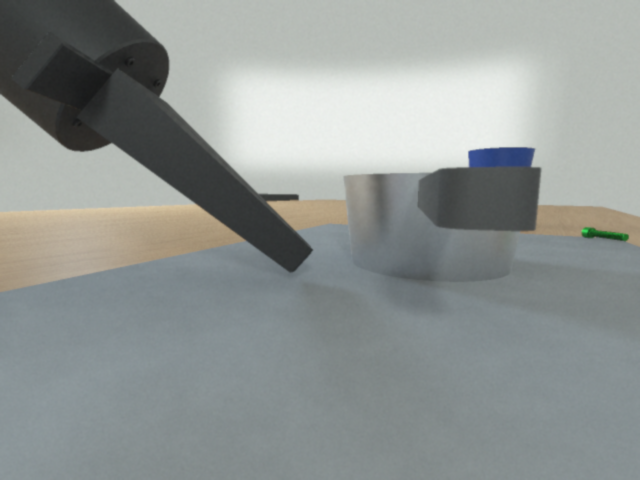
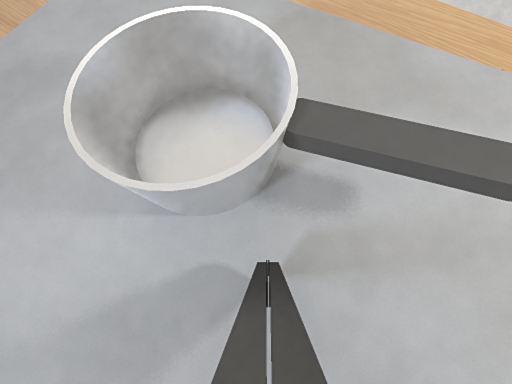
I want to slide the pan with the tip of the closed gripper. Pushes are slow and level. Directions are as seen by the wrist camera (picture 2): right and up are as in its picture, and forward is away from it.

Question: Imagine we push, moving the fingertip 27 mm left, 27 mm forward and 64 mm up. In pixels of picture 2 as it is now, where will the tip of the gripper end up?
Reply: (225, 163)

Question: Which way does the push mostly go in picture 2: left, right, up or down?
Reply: up

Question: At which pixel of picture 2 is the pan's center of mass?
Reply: (209, 128)

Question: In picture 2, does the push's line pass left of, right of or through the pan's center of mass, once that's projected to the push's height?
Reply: Through it

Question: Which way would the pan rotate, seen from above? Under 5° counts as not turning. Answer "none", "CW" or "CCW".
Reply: none
